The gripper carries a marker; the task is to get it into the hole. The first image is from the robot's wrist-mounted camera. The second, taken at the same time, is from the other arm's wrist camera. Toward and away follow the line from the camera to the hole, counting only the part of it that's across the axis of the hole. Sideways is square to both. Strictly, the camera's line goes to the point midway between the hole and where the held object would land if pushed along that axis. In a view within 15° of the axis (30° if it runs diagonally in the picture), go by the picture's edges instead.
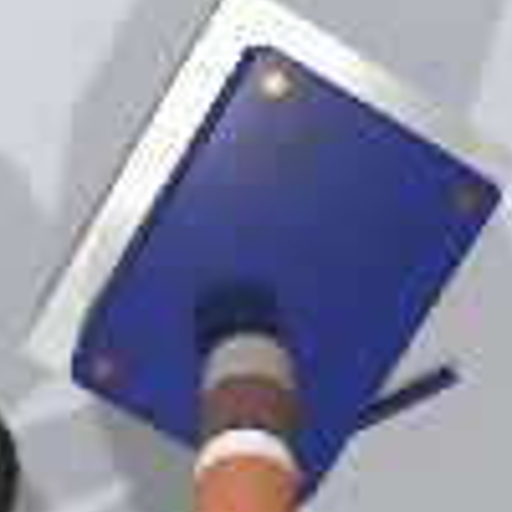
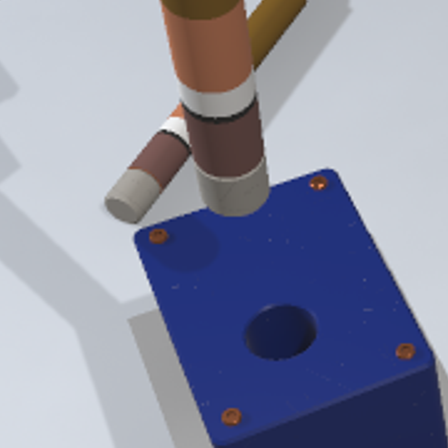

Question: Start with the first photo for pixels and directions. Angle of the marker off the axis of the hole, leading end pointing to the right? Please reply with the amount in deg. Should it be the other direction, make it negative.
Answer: 4
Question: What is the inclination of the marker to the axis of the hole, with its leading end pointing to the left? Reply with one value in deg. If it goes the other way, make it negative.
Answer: -4
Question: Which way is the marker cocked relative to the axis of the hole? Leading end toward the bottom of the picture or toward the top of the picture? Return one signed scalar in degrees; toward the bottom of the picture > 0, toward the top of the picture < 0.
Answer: -11
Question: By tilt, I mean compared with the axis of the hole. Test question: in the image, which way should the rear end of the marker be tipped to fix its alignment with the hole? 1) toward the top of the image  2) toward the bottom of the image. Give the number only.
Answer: 1
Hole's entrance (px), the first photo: (239, 325)
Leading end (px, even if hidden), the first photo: (249, 373)
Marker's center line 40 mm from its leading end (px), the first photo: (244, 500)
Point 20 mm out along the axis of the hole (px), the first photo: (244, 349)
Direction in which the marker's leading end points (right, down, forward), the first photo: [0.07, -0.53, 0.84]
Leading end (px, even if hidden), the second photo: (235, 191)
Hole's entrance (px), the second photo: (281, 330)
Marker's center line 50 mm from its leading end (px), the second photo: (206, 25)
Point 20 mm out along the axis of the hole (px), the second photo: (264, 271)
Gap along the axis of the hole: 43.9 mm
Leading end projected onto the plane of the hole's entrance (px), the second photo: (275, 329)
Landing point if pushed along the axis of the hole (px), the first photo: (236, 318)
